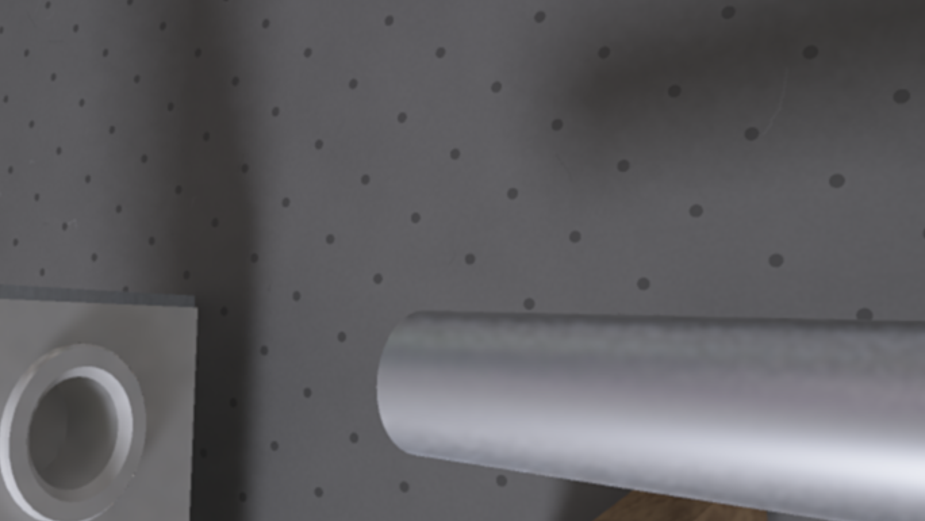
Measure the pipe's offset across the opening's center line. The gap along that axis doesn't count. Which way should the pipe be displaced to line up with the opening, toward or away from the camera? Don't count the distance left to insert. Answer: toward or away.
away
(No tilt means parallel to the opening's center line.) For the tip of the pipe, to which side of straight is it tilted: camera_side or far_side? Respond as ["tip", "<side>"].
["tip", "far_side"]
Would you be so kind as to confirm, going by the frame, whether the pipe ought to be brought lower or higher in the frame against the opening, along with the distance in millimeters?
Lower, 11.6 mm
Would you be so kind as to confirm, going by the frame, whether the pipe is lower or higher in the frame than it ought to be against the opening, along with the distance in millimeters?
Higher, 11.6 mm
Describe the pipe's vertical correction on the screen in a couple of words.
Move it down
